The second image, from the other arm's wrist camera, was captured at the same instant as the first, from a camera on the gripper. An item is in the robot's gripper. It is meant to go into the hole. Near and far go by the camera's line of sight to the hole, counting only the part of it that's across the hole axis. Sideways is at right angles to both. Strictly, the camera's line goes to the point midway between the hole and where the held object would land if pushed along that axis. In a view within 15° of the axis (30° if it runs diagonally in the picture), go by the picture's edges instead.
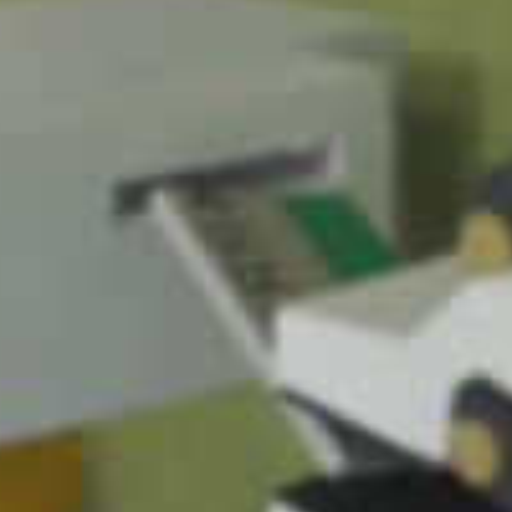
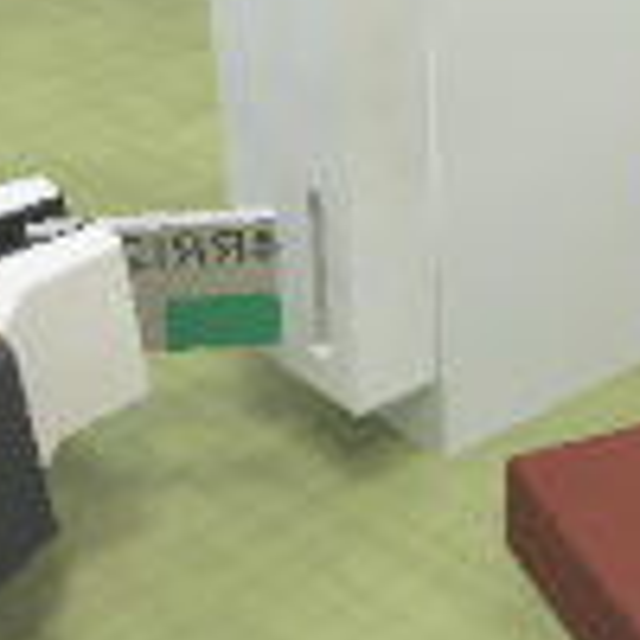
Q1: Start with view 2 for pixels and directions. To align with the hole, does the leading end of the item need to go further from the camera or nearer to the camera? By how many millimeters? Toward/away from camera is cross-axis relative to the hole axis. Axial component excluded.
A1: further, 1 mm

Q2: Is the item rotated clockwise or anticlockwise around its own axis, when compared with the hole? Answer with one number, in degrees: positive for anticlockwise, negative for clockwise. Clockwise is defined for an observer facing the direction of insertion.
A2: -16.1

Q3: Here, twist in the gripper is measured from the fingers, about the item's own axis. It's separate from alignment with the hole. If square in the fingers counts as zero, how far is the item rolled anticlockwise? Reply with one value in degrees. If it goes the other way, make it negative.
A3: -16.2

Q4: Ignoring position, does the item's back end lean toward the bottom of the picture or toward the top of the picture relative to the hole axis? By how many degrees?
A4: up, 17.6°

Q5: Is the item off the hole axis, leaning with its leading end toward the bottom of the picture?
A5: yes

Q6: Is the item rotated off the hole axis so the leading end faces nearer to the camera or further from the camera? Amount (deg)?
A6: nearer, 27.0°

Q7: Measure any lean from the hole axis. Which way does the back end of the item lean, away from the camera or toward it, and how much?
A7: Away from the camera, 27.0 degrees.
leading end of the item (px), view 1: [252, 198]
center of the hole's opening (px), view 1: [232, 181]
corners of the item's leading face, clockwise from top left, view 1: [158, 184], [348, 193], [336, 209], [147, 202]
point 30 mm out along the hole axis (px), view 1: [436, 250]
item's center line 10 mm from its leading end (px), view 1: [306, 273]
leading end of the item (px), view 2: [278, 277]
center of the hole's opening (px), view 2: [315, 274]
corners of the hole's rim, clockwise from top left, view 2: [303, 189], [317, 197], [328, 357], [313, 347]
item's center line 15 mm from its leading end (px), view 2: [166, 285]
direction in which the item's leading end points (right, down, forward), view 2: [0.98, -0.08, 0.18]
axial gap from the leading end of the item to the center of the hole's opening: 6 mm
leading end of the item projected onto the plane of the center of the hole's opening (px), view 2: [315, 262]
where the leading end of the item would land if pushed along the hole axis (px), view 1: [216, 185]
